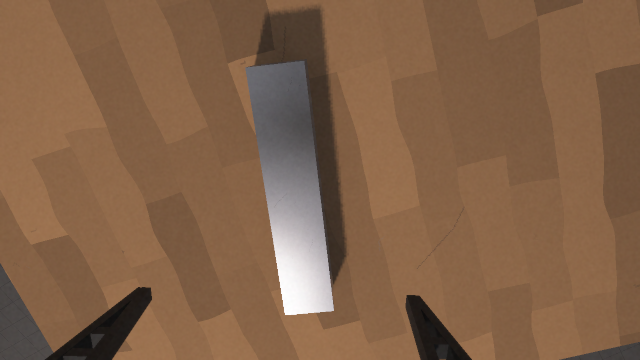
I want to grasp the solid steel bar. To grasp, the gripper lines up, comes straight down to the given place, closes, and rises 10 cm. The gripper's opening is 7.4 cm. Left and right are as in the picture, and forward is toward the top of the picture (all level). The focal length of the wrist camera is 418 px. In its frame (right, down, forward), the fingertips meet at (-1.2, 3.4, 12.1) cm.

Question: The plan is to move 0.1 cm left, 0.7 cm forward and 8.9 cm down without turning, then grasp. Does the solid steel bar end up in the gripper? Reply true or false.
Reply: true

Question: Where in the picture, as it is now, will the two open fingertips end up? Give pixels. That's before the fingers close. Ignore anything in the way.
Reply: (220, 177) and (372, 181)

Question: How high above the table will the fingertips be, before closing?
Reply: 1.4 cm
